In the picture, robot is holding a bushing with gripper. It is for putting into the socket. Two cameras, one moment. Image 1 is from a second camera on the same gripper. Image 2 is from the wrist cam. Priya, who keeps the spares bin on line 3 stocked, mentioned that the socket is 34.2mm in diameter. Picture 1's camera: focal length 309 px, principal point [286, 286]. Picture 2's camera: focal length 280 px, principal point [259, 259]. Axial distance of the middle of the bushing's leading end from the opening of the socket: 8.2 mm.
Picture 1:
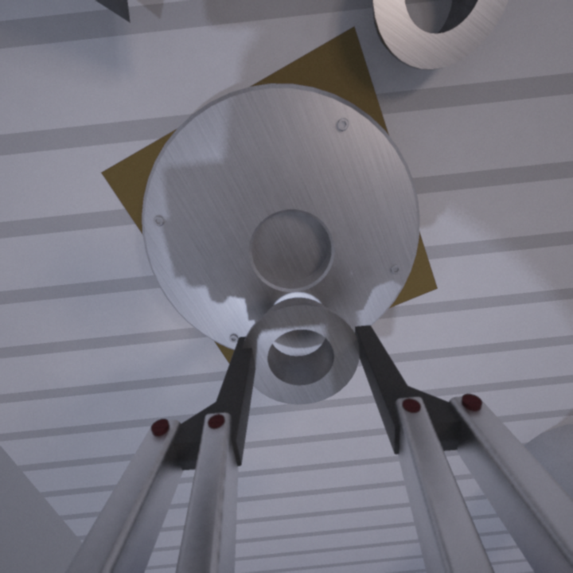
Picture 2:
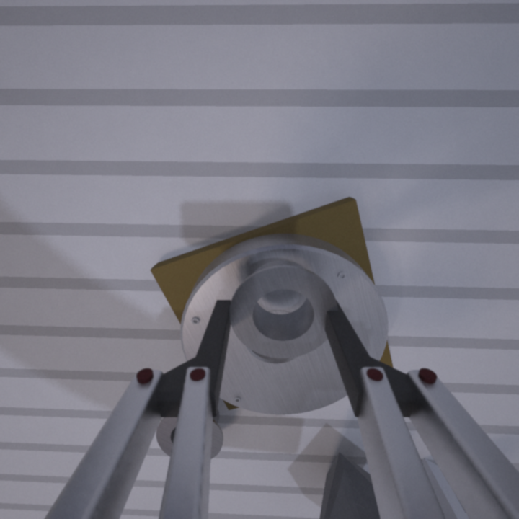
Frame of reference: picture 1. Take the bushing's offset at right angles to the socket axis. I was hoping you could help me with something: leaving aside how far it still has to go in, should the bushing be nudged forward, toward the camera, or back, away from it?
forward

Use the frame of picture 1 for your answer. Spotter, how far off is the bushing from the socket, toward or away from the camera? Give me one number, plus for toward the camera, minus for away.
-34 mm

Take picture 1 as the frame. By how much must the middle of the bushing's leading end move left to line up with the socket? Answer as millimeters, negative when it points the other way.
1

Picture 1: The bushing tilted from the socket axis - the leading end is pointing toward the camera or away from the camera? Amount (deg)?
Away, 1°

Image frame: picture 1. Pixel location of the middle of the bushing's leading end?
[297, 331]

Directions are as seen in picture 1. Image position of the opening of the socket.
[291, 252]

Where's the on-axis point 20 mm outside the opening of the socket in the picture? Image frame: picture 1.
[292, 268]

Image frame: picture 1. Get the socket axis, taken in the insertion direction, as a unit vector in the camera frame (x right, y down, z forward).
[0.00, -0.39, 0.92]

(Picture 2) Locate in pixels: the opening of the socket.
[276, 338]

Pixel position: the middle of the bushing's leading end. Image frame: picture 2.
[281, 291]

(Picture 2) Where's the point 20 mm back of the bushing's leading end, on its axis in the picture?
[283, 316]

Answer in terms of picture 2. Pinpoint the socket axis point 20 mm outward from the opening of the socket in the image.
[279, 364]

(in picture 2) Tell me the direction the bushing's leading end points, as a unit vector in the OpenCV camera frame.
[0.02, -0.40, 0.92]

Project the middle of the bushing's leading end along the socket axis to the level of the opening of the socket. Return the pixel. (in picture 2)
[279, 284]

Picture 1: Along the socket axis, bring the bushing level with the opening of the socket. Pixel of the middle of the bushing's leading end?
[297, 322]
